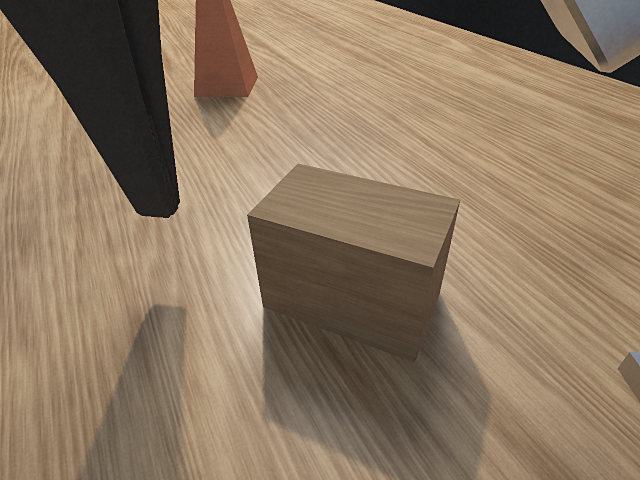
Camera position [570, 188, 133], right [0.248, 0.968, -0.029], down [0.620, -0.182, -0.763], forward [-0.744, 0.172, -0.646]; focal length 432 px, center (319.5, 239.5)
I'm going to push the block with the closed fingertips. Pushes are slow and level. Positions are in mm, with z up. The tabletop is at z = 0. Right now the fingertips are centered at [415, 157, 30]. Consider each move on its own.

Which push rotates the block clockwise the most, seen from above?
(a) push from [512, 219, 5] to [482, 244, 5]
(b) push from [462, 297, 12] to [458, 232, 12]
(b)

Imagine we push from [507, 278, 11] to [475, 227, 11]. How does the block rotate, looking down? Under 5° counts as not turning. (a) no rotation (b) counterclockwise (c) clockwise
c

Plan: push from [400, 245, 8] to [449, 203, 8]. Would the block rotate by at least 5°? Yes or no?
Yes

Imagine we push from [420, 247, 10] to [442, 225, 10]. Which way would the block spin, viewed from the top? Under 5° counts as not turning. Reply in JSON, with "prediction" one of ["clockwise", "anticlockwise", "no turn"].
{"prediction": "anticlockwise"}

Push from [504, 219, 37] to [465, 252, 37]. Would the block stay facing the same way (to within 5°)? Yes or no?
No

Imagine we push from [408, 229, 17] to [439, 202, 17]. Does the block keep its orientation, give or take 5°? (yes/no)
no

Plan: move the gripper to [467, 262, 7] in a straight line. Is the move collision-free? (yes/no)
no

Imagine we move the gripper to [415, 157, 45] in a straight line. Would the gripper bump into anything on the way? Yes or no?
No

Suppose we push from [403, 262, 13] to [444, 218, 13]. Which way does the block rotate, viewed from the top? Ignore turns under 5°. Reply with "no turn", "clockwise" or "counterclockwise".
counterclockwise
